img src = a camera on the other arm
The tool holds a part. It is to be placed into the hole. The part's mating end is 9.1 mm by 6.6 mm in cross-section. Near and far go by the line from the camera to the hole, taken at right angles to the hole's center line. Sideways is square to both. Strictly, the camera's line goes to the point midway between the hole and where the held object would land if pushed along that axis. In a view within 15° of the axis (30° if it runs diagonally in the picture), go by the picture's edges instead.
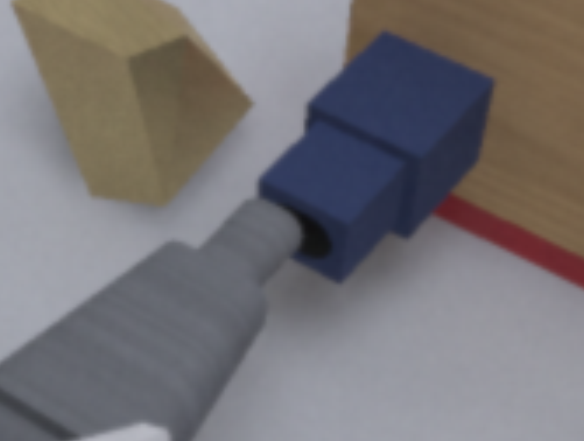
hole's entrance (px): (299, 231)
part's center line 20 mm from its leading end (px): (180, 320)
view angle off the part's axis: 52°
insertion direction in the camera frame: [0.59, -0.55, 0.59]
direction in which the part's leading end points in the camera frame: [0.57, -0.55, 0.61]
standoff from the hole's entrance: 5.2 mm
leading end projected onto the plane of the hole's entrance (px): (295, 200)

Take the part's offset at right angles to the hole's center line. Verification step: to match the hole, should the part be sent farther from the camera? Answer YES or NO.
YES

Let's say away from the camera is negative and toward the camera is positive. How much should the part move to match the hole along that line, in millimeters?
-4.0 mm

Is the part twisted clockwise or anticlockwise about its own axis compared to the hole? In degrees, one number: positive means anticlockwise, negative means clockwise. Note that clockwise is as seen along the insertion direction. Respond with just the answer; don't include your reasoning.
-1

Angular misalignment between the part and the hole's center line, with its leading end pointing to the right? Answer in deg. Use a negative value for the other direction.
-1
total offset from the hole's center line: 5.2 mm
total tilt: 2°
